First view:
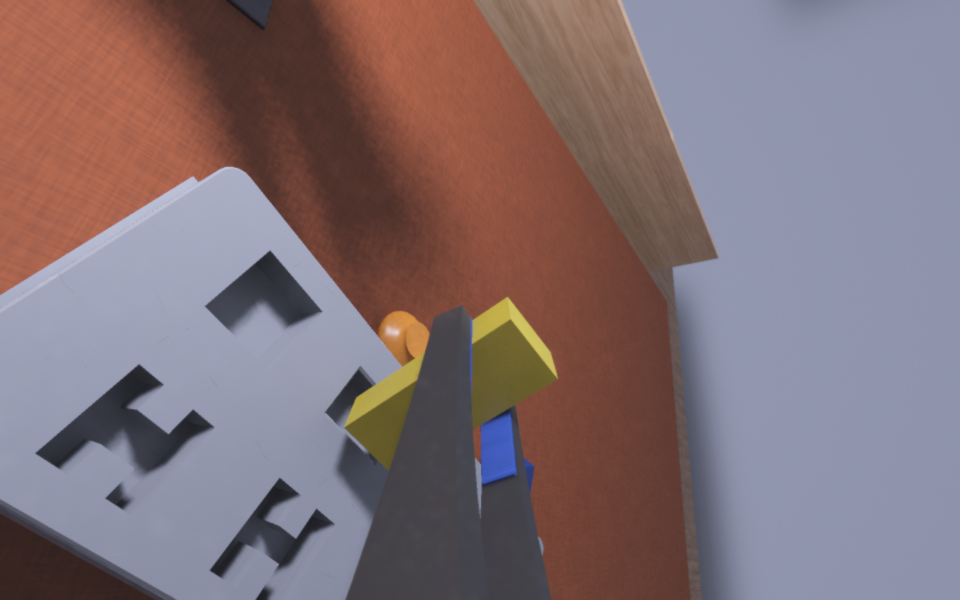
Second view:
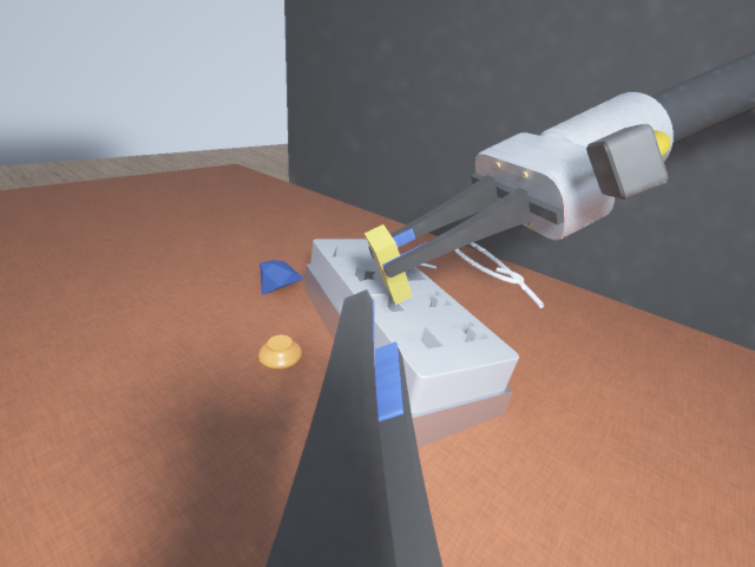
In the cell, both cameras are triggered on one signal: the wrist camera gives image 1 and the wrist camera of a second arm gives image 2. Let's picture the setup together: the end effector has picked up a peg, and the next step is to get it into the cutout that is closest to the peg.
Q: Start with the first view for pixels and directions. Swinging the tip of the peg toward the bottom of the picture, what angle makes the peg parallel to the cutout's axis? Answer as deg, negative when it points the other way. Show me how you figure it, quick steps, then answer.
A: Tip at (375, 436)
50 mm back along its center line: (493, 361)
If it were straight, that would be at (492, 451)
The difference has a component of 92.2 px toward the top of the picture
At about 3.45 px/mm, that's 92.2 / 3.45 = 26.7 mm
Its tail end leans asin(26.7 / 50) = 32° that way, so its tip points toward the bottom of the picture
=> -32
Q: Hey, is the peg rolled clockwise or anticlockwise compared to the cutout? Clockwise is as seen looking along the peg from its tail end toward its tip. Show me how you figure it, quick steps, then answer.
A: Across its tip, its midline runs from (350, 411) to (398, 459)
Matched to the cutout, that would run from (349, 414) to (399, 456)
So it's rolled about 6° clockwise
=> clockwise
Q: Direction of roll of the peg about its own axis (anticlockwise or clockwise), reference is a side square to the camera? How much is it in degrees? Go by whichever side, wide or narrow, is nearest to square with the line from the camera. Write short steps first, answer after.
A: Across its tip, its midline runs from (350, 411) to (398, 459)
Square to the camera, that would run from (357, 404) to (393, 468)
So it's rolled about 26° anticlockwise
=> 26 degrees anticlockwise
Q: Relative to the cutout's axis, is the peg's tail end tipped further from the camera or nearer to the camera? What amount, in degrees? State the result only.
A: 11 degrees further
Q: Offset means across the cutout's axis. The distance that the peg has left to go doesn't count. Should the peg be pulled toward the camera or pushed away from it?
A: pushed
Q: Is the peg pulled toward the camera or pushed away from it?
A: pulled
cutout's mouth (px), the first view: (367, 415)
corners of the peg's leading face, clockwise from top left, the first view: (356, 397), (402, 443), (394, 476), (343, 427)
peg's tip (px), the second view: (398, 290)
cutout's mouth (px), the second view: (388, 302)
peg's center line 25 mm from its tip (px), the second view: (391, 272)
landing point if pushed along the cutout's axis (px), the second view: (396, 301)
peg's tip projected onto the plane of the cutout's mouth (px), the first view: (355, 433)
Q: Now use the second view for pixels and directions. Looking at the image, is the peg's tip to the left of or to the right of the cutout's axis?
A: right
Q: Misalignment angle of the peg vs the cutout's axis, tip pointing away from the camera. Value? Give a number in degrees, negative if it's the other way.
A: 27
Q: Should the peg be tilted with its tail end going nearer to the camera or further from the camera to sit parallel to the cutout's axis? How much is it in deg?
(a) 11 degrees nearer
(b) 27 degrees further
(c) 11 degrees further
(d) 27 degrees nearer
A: b
